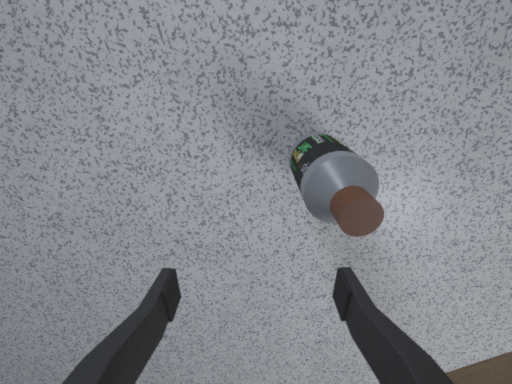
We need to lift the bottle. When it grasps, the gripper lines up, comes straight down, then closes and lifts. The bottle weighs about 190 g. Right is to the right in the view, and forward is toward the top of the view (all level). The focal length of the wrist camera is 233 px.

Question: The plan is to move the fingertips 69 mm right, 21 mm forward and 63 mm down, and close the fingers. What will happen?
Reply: It's held firmly, and lifts cleanly.
